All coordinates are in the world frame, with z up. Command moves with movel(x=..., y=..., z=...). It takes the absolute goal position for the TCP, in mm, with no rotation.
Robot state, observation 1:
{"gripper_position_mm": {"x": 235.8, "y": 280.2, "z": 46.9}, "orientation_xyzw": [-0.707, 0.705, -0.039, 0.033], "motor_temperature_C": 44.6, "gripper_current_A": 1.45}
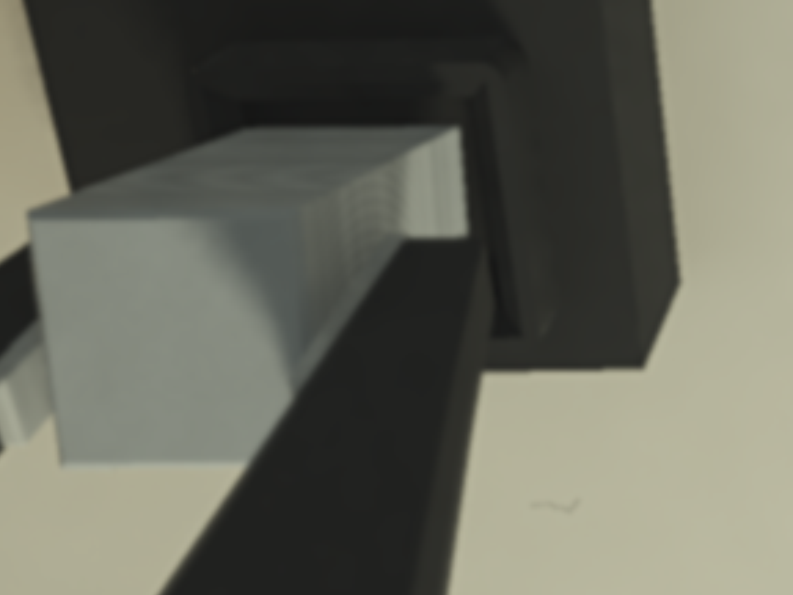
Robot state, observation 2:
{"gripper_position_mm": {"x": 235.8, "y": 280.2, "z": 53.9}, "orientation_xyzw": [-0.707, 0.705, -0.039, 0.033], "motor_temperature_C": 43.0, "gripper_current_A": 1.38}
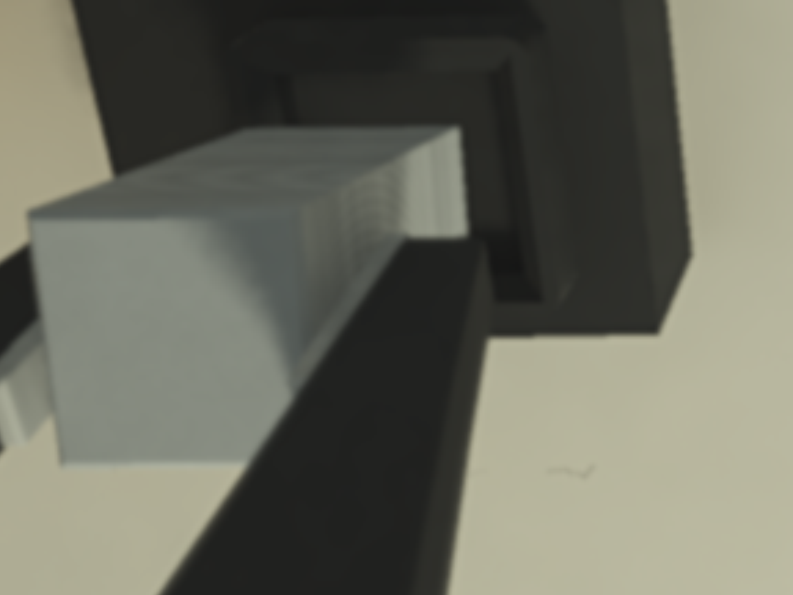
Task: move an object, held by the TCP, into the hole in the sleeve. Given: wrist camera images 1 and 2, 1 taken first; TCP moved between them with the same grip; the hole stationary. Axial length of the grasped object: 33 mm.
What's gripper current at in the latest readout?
1.38 A
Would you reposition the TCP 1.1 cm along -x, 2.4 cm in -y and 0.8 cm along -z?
movel(x=224.8, y=256.2, z=45.9)
